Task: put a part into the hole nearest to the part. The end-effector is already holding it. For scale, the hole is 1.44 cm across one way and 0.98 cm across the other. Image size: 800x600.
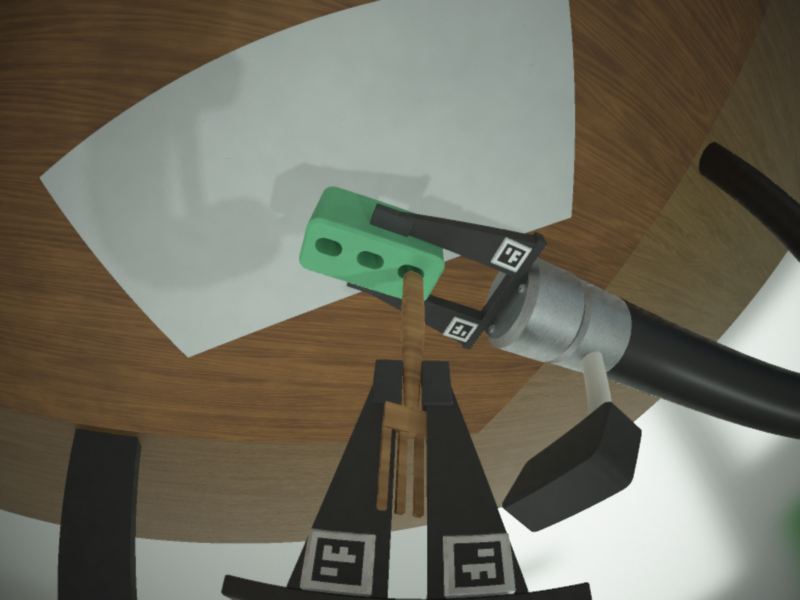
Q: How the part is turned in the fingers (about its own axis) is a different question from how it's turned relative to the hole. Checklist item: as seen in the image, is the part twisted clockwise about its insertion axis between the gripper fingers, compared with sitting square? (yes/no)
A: Yes
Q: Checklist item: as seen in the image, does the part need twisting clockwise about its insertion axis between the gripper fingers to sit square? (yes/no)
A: No
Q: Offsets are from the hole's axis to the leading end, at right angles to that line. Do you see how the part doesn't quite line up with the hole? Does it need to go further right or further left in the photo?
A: It needs to go further left.
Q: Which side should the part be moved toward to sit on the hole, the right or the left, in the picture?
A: left
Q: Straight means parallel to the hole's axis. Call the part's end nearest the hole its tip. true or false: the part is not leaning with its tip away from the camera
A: false
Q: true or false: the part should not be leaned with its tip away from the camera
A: true
